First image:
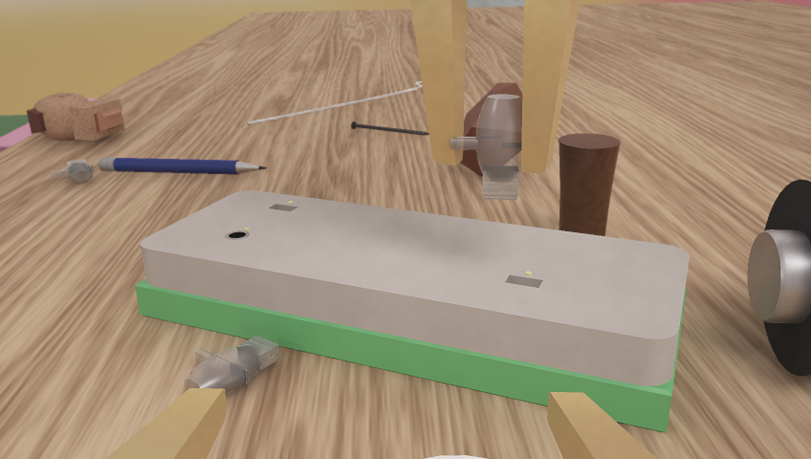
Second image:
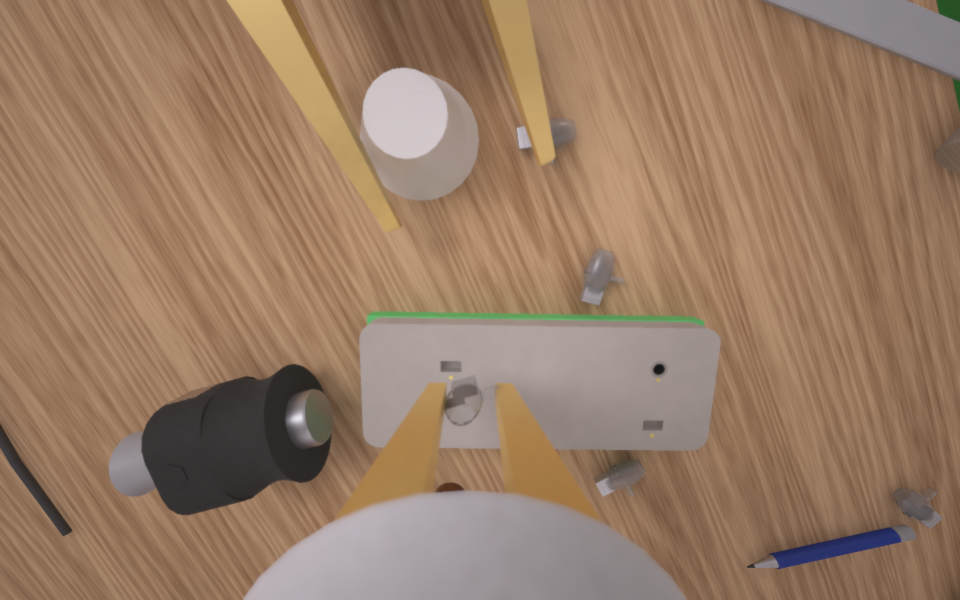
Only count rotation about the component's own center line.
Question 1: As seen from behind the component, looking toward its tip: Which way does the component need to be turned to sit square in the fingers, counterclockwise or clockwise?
clockwise
